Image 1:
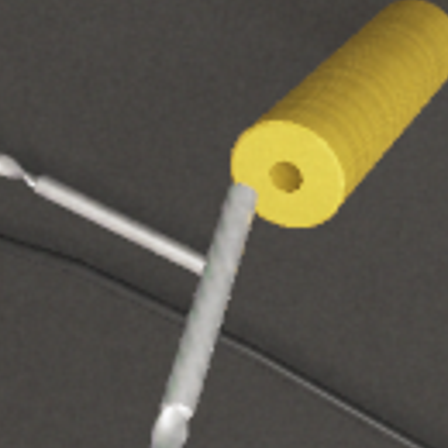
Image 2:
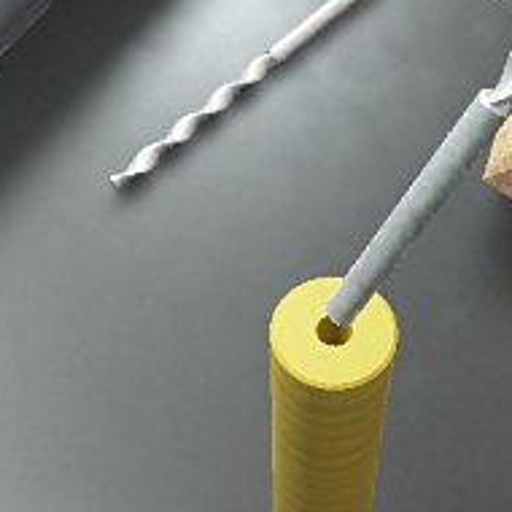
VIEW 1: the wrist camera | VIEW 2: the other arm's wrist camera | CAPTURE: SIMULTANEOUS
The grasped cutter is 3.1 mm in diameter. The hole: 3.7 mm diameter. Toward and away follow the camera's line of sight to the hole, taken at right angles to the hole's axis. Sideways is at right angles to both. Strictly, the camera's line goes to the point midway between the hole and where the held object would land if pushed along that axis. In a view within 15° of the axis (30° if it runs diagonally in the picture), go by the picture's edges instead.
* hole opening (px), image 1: [286, 176]
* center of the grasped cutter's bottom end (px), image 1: [244, 190]
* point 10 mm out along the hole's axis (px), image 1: [251, 211]
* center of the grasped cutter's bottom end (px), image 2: [338, 315]
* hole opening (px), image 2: [334, 330]
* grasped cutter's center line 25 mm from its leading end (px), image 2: [485, 116]
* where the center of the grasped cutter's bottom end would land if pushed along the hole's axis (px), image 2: [335, 349]
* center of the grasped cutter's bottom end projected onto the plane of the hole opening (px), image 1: [267, 167]
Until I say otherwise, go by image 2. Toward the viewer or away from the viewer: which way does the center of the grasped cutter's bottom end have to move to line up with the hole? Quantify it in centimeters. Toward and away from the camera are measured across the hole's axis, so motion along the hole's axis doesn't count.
away, 0.21 cm
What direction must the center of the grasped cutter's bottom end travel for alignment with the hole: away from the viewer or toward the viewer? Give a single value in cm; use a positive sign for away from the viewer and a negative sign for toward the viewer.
0.21
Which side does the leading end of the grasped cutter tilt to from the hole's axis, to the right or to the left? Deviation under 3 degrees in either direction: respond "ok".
left
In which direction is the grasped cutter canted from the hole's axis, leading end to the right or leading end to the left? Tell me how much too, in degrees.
left, 26 degrees
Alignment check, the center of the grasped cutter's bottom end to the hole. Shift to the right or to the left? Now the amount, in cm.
left, 0.03 cm
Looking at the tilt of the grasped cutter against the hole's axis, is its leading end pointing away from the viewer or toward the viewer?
toward
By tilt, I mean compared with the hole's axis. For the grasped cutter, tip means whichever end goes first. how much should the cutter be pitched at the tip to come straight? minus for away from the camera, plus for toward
-19°
